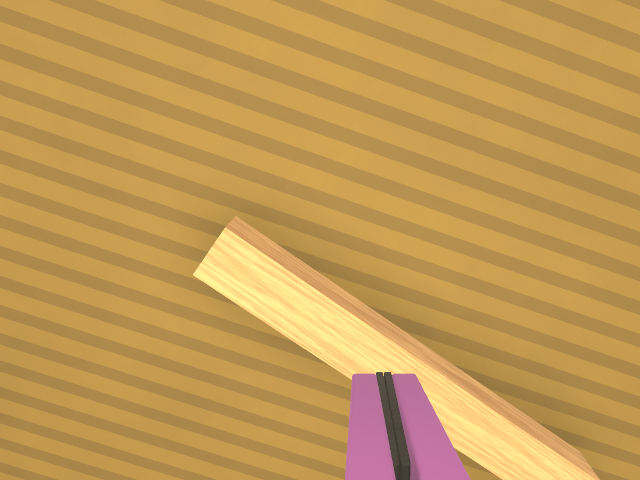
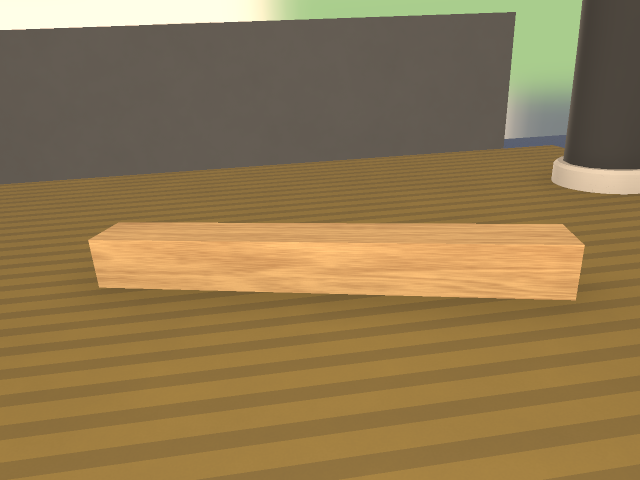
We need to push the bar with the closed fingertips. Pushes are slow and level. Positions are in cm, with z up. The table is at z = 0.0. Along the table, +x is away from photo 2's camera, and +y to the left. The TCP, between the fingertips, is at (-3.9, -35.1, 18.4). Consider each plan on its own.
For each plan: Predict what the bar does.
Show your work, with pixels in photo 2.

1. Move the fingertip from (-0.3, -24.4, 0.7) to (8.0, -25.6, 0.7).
Center of mass: (321, 257)
Path: (247, 296) to (282, 239)
Looking along the push, its line passes 3.4 cm left of the center of mass.
Pushing on the left turns it clockwise.
Answer: It slides, and turns clockwise by about 30° (seen from above).

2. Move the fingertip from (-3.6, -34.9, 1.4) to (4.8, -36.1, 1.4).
Center of mass: (321, 257)
Path: (471, 307) to (449, 239)
Looking along the push, its line passes 7.4 cm right of the center of mass.
Pushing on the right turns it counterclockwise.
Answer: It slides, and turns counterclockwise by about 20° (seen from above).

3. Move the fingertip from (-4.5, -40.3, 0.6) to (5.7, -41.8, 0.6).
Center of mass: (321, 257)
Path: (603, 328) to (535, 243)
Looking along the push, its line passes 12.9 cm right of the center of mass.
Pushing on the right turns it counterclockwise.
Answer: It slides, and turns counterclockwise by about 20° (seen from above).
